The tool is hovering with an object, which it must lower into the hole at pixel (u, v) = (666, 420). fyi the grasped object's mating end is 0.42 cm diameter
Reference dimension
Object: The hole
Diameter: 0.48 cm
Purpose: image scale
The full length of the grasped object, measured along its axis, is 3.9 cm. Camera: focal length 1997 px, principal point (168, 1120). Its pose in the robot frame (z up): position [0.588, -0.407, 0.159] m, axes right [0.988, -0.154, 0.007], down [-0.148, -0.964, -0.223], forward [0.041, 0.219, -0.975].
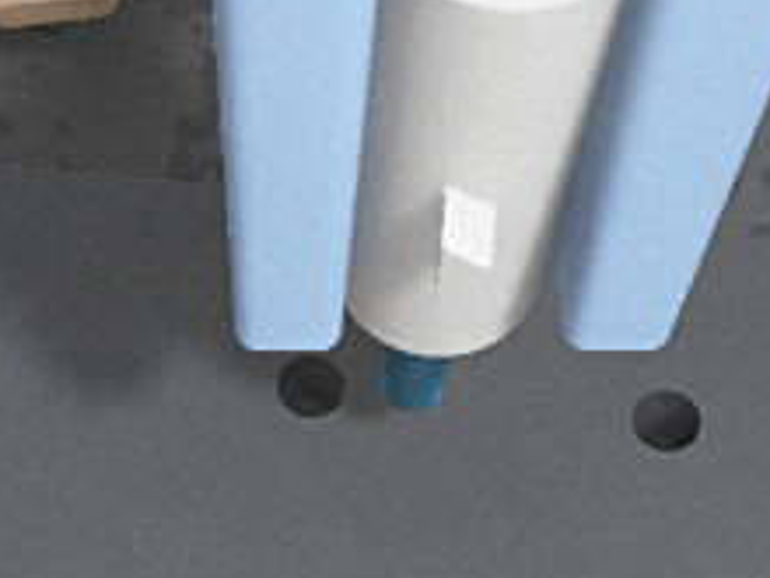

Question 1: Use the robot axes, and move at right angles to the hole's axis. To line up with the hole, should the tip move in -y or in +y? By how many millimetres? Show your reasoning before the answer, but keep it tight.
Move right ≈ 16.8 mm, along [0.89, -0.46, 0.00]
Move away from the camera ≈ 6.7 mm, along [0.46, 0.89, 0.00]
y: 16.8 × -0.46 + 6.7 × 0.89 = -1.8 mm
Final answer: -y, 1.8 mm
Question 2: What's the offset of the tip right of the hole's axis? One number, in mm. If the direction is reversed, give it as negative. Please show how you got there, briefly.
Tip at (412, 384), hole at (666, 420)
Gap along the axis ≈ 5.5 mm
Pushed straight in, it lands at (402, 431)
Its miss has a component of 247.7 px left
Scale that way ≈ 14.71 px/mm
Offset = 247.7 / 14.71 = 16.8 mm
Final answer: -16.8
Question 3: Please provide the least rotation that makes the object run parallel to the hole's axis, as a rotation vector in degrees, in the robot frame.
[0, 1, 0]
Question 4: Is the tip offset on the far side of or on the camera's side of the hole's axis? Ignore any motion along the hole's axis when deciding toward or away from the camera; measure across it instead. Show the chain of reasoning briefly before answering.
Tip at (412, 384), hole at (666, 420)
Gap along the axis ≈ 5.5 mm
Pushed straight in, it lands at (402, 431)
Its miss has a component of 87.4 px towards the camera
Scale that way ≈ 13.13 px/mm
Offset = 87.4 / 13.13 = 6.7 mm
Final answer: Camera's side
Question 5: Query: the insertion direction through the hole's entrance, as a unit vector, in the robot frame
[0.00, 0.00, -1.00]
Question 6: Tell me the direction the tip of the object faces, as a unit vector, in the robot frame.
[0.01, 0.00, -1.00]
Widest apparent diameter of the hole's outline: 70 px
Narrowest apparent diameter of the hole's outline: 61 px
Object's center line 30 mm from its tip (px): (481, 40)
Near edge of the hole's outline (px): (657, 450)
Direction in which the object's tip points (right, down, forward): [0.00, 0.22, 0.97]
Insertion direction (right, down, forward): [-0.01, 0.22, 0.97]
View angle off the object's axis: 34°
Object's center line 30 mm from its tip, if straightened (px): (486, 40)
